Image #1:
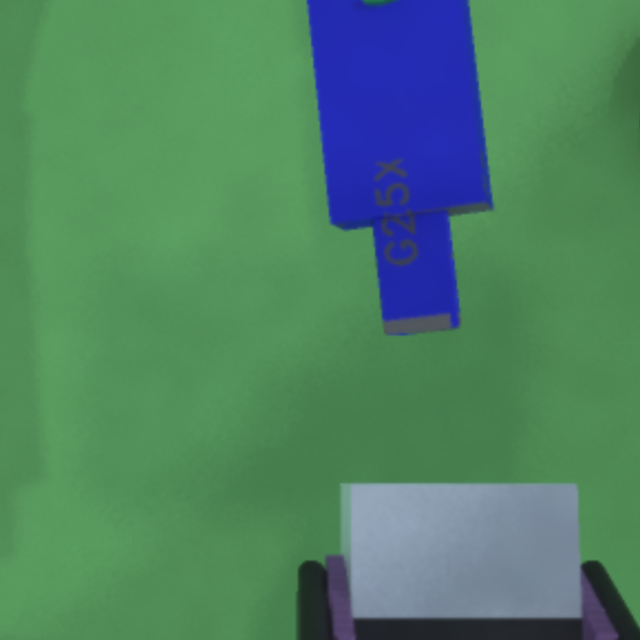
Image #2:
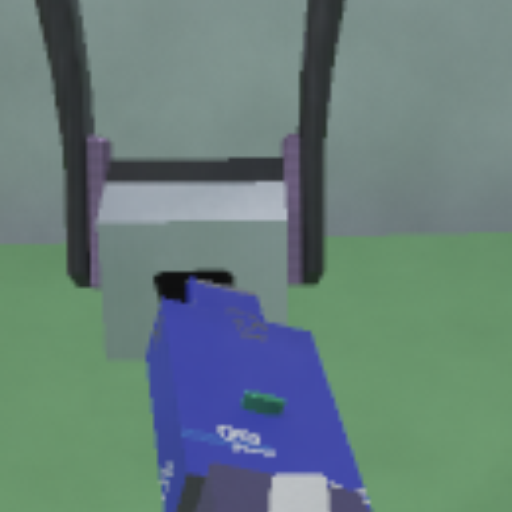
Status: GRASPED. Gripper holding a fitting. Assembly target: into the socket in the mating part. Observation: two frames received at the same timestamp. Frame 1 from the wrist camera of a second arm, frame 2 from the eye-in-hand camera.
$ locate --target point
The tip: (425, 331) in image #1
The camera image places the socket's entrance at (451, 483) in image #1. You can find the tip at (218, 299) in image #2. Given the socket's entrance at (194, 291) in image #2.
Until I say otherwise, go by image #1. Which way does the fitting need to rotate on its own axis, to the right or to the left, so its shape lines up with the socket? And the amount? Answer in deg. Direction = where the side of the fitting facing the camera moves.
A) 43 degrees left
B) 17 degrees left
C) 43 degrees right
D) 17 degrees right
D
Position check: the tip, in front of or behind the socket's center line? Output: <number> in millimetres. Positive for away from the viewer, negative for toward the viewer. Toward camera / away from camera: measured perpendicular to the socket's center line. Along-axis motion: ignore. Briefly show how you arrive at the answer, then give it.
Image #1: tip at (425, 331), socket at (451, 483)
Image #2: tip at (218, 299), socket at (194, 291)
Let g be the gap along the axis, d the offset away from image #1's camera, and s the offset to the right in image #1
s ≈ -2.7 mm
In image #1 it looks 17.0 mm out along the axis: 1.0 g = 17.0
In image #2 it looks 0.8 mm out along the axis: 0.41 g + 0.91 d - 0.04 s = 0.8
Solving: g = 17.0 mm, d = -6.9 mm
Answer: -6.9
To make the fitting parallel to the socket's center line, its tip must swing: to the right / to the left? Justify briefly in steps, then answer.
Tip at (425, 331)
30 mm back along its center line: (396, 74)
If it were straight, that would be at (420, 75)
The difference has a component of 23.8 px to the left
At about 8.66 px/mm, that's 23.8 / 8.66 = 2.7 mm
Its tail end leans asin(2.7 / 30) = 5° that way, so its tip points to the right
Answer: Left
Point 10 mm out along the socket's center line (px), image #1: (449, 397)
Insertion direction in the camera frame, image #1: [0.00, 0.99, -0.15]
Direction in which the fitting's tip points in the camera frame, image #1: [0.10, 0.99, -0.12]
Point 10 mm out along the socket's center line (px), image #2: (192, 323)
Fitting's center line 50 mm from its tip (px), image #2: (264, 499)
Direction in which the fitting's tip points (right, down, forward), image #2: [-0.13, -0.46, 0.88]
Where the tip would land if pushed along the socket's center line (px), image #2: (219, 245)
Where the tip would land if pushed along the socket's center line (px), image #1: (427, 483)
